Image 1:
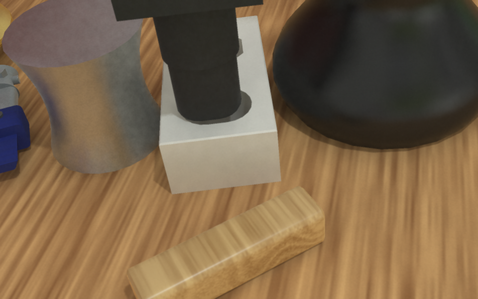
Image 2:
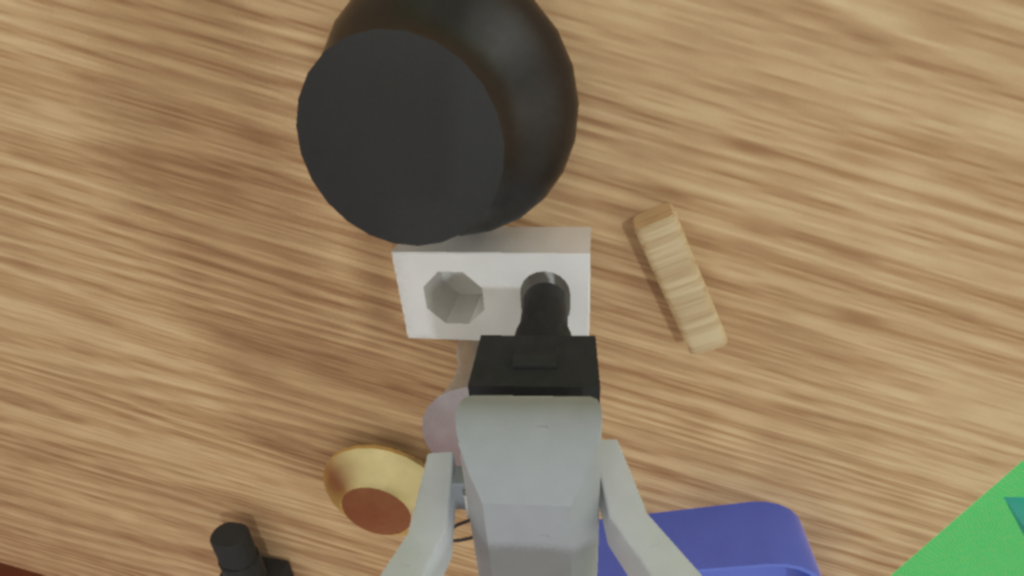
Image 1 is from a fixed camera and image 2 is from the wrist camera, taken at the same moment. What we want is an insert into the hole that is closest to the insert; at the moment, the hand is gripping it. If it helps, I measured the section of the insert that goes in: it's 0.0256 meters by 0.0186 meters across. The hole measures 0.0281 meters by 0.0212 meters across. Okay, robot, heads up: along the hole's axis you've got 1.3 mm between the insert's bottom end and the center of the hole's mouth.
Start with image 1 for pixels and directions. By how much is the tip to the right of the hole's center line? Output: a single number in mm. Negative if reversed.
-2.7

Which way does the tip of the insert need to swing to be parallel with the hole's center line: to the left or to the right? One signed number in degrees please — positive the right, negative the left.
0

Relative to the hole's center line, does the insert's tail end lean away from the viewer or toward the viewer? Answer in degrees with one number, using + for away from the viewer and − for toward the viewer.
-3

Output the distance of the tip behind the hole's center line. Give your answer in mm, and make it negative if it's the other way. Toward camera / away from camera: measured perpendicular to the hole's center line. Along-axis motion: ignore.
0.0
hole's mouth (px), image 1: (216, 106)
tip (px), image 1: (209, 104)
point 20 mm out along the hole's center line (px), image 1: (209, 64)
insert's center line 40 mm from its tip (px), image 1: (195, 18)
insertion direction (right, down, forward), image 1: [0.10, 0.72, 0.68]
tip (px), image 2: (545, 307)
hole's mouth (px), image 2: (545, 300)
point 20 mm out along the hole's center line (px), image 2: (540, 326)
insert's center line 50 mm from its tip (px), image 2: (540, 384)
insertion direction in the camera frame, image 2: [0.14, -0.48, 0.87]
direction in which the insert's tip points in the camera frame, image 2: [0.08, -0.47, 0.88]
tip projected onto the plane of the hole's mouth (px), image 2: (545, 305)
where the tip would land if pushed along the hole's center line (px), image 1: (209, 107)
